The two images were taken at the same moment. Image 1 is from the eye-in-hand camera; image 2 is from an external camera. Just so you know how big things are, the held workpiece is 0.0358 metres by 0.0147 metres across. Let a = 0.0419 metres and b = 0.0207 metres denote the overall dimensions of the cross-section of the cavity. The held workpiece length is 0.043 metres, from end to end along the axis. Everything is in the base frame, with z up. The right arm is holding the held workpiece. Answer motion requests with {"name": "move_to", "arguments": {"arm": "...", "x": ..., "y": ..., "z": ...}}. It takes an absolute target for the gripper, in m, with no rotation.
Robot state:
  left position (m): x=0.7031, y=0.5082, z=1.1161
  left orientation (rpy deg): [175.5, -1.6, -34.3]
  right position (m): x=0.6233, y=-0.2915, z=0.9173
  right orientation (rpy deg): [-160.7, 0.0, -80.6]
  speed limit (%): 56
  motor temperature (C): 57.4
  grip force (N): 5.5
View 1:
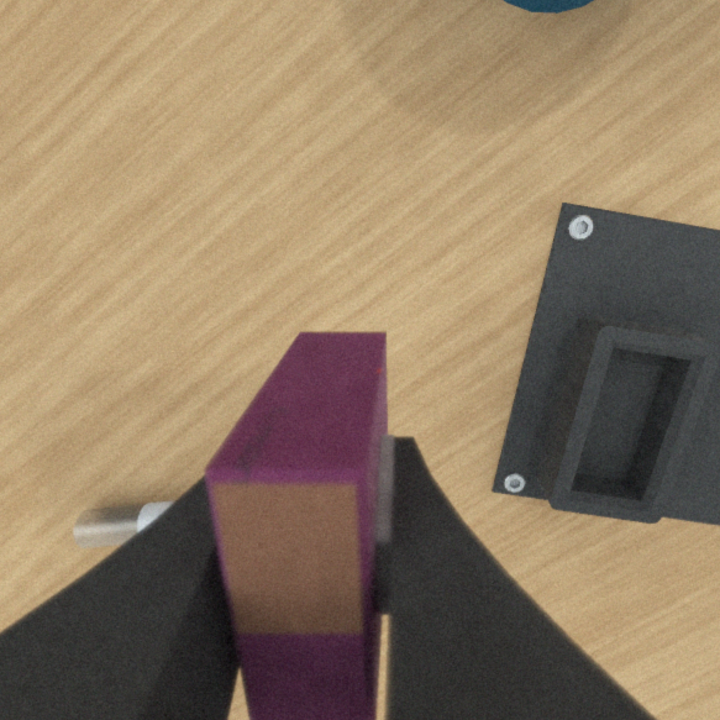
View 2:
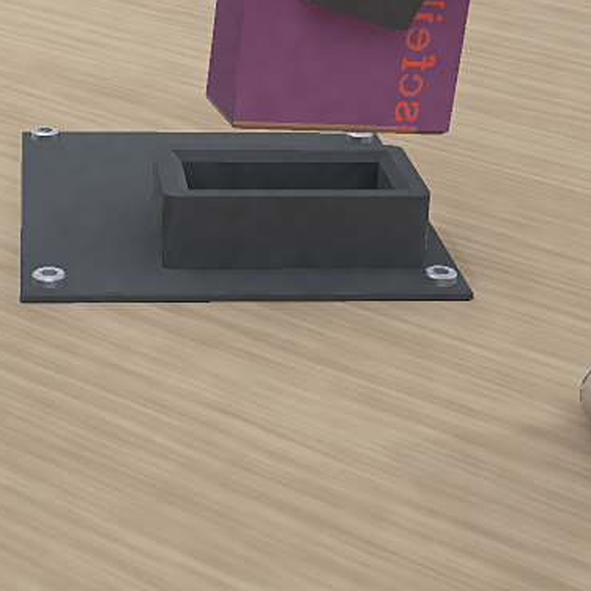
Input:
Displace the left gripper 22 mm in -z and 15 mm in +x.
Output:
{"name": "move_to", "arguments": {"arm": "left", "x": 0.7181, "y": 0.5082, "z": 1.0941}}
